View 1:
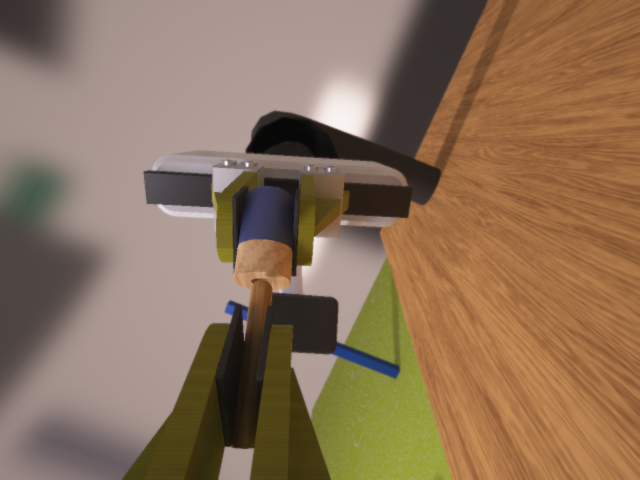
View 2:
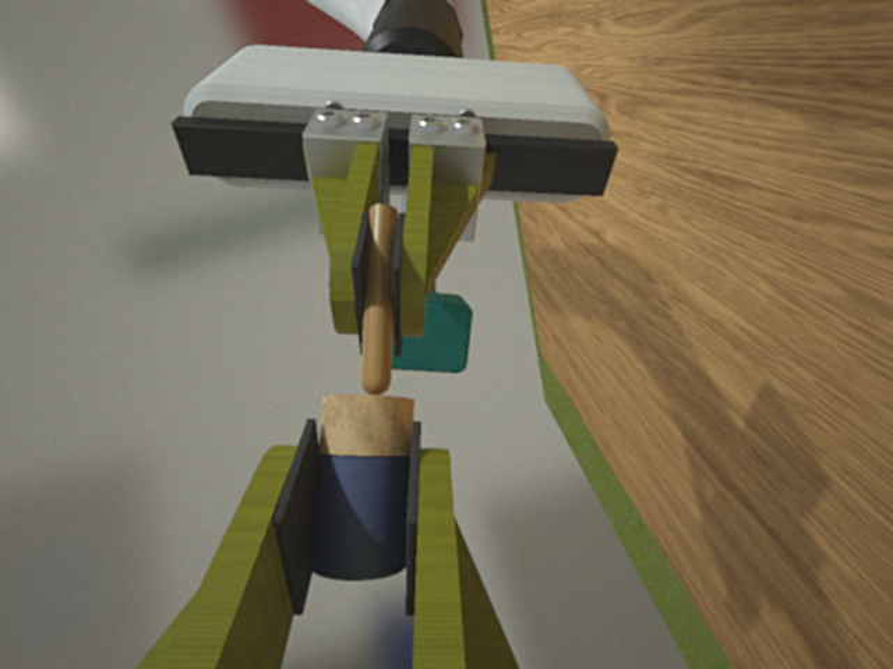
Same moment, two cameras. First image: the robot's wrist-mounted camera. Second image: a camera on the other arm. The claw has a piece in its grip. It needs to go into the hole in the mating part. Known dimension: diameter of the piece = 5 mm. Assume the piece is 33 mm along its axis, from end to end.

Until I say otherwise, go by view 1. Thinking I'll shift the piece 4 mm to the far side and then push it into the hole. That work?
Yes. It's already straight, so go ahead.

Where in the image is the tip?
[262, 280]

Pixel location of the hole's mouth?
[262, 282]

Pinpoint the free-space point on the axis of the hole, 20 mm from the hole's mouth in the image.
[253, 369]

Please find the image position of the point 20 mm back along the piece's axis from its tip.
[252, 372]

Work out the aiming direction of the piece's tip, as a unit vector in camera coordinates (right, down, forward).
[0.02, -0.89, 0.45]

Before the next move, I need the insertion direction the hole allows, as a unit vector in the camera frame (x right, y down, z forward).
[0.01, -0.89, 0.45]

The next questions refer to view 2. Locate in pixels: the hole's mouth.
[369, 398]

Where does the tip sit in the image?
[375, 395]

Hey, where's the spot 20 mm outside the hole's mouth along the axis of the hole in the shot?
[376, 277]

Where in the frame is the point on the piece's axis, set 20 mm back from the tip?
[380, 279]

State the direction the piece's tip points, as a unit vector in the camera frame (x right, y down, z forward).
[-0.01, 0.98, -0.22]

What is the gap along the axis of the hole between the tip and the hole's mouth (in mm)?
1 mm

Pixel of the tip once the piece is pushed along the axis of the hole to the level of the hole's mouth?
[374, 400]

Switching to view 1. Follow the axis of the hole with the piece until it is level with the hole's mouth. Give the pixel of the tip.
[263, 277]

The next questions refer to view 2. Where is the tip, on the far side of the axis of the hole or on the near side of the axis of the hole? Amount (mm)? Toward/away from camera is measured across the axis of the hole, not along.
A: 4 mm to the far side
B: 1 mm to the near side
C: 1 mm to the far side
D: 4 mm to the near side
A

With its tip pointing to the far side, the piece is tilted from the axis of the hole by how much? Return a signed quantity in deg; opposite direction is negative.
0
